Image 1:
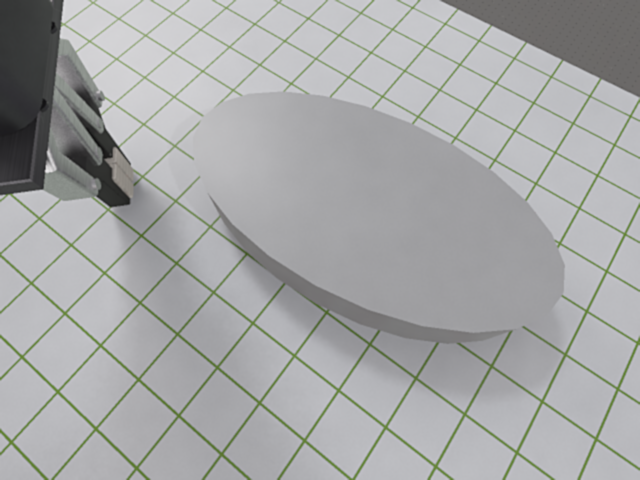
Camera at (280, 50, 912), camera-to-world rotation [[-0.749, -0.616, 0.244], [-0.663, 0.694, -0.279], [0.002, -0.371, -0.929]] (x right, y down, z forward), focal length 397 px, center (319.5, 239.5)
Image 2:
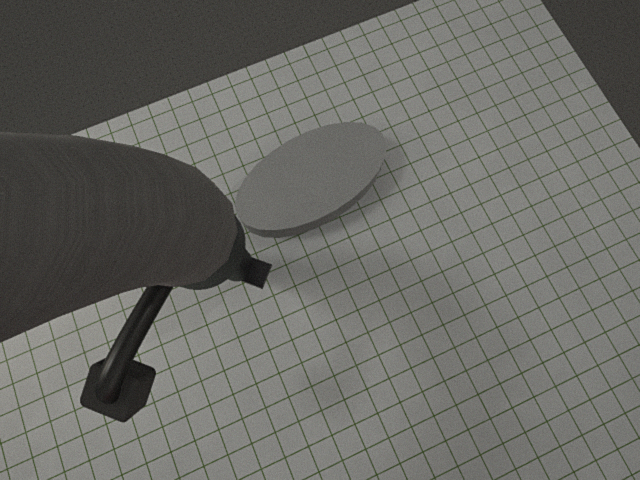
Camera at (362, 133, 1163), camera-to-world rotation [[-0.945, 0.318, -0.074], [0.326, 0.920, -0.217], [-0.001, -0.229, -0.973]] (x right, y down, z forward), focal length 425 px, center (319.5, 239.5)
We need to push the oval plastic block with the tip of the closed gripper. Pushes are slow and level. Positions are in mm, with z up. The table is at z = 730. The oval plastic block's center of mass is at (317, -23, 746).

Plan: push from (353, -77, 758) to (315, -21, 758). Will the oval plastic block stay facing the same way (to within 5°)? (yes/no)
yes
